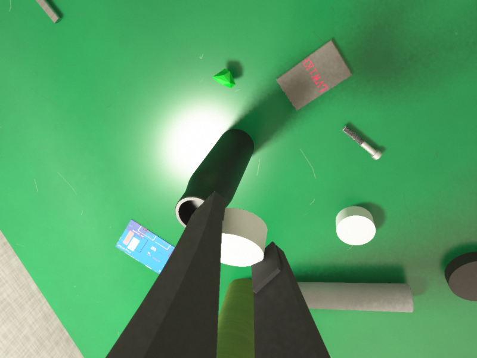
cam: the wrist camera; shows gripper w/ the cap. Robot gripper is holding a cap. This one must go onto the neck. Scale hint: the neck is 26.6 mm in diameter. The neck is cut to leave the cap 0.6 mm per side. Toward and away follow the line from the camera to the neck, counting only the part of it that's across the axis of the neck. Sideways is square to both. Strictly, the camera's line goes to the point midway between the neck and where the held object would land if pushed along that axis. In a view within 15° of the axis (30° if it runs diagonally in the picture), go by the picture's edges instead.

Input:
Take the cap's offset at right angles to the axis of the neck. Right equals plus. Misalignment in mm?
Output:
24 mm
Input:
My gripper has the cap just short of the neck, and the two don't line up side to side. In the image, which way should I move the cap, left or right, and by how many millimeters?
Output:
Left, 24 mm
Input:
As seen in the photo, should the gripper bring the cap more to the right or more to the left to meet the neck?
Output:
It should bring it more to the left.
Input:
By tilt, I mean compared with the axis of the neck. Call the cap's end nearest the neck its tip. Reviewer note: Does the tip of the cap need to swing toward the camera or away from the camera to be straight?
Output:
The tip needs to swing 18° away from the camera.
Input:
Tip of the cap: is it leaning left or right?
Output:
Left.
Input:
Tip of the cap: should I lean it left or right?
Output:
Right.
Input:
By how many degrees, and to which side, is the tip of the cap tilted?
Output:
9° to the left
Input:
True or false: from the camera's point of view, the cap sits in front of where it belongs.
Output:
True
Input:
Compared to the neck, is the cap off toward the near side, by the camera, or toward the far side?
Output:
Toward the near side, 17 mm.
